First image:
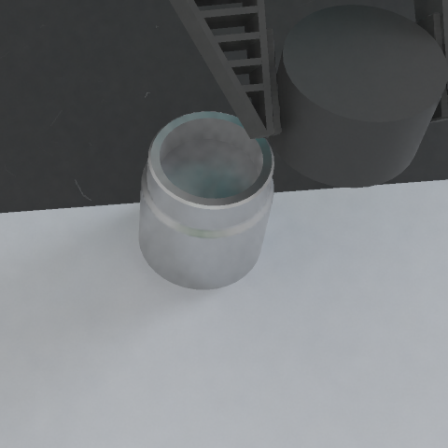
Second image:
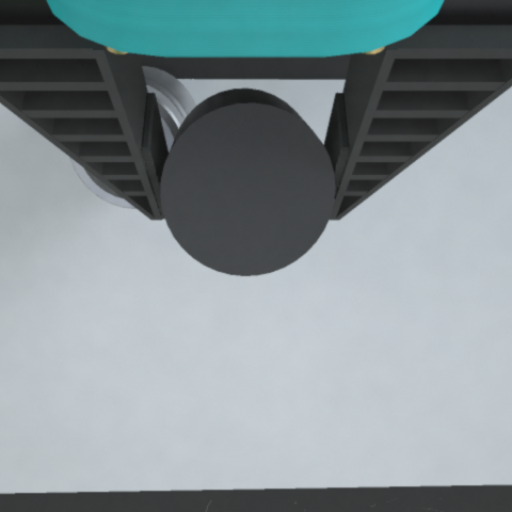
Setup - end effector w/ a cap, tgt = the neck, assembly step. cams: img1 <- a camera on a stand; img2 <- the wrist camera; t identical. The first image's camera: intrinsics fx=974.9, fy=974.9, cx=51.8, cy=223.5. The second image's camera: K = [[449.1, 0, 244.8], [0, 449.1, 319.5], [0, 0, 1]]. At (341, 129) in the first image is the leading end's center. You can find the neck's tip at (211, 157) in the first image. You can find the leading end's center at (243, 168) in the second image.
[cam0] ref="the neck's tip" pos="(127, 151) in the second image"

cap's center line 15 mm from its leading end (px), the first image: (354, 89)
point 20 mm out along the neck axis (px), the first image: (217, 107)
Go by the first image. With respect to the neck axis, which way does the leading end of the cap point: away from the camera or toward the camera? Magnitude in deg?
toward, 1°
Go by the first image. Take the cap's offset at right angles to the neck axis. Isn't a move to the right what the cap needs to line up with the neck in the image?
No
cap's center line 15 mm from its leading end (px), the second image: (246, 185)
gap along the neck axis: 10.1 mm
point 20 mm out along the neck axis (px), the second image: (111, 171)
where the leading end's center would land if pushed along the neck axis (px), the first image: (333, 153)
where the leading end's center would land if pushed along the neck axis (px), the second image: (242, 158)
